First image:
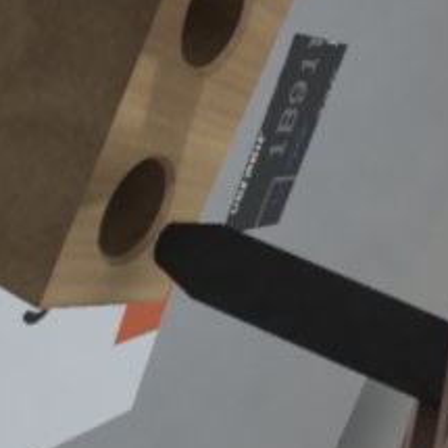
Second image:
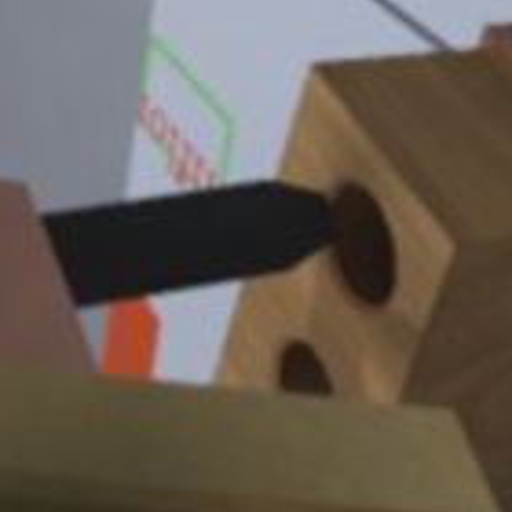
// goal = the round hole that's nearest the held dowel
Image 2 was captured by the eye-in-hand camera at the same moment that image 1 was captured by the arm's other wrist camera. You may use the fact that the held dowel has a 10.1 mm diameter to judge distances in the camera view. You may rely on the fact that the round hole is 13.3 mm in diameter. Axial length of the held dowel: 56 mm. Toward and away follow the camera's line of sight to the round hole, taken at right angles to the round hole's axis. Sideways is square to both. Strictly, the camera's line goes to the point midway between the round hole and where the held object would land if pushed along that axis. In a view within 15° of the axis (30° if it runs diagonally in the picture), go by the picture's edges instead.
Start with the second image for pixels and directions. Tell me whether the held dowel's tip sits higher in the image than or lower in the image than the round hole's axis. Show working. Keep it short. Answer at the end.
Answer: Tip at [322, 217], round hole at [356, 245]
Gap along the axis ≈ 3.7 mm
Pushed straight in, it lands at [349, 213]
Its miss has a component of 32.3 px up in the image
Scale that way ≈ 9.42 px/mm
Offset = 32.3 / 9.42 = 3.4 mm
=> Higher
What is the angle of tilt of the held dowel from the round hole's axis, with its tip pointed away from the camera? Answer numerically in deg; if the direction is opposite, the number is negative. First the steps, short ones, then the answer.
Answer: If it were straight, the held dowel would be seen about 57° from end-on
It's seen about 62° from end-on
Its back end leans 62 - 57 = 5° away from the camera, so its tip points towards the camera
=> -5
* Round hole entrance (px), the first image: [138, 211]
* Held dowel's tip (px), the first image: [166, 243]
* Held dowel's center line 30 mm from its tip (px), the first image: [381, 337]
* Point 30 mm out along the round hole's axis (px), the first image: [346, 325]
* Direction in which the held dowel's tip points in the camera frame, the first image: [-0.90, -0.40, 0.16]
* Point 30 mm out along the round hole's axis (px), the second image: [125, 278]
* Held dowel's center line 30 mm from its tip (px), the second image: [82, 257]
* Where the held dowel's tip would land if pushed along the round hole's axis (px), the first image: [141, 229]
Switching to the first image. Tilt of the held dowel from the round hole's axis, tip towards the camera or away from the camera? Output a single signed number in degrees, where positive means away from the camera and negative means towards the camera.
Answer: -1
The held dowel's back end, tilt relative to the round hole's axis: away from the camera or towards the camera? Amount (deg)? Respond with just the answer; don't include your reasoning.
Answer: Away, 1 degree
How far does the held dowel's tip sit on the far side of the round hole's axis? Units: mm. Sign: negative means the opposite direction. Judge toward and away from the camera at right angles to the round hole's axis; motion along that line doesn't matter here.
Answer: 2.9
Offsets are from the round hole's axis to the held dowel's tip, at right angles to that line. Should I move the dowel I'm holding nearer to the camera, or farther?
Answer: I should move it nearer.
